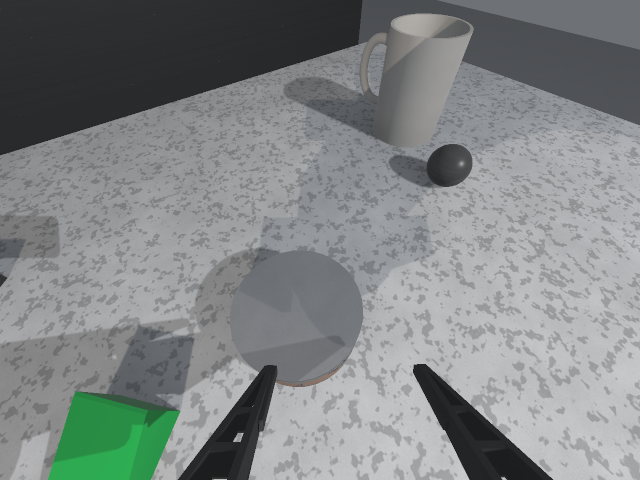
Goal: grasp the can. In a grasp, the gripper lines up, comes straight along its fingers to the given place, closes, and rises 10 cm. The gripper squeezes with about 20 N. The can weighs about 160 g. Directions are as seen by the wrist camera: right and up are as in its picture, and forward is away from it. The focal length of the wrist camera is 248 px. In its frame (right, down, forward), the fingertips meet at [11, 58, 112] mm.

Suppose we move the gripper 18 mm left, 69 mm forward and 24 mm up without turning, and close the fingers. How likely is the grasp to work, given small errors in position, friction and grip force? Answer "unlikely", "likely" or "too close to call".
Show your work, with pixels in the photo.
Open fingertips: [269, 287] and [352, 286]
Their height above the table: 22 mm
Way in: a finger hits the can at [260, 301].
Answer: unlikely
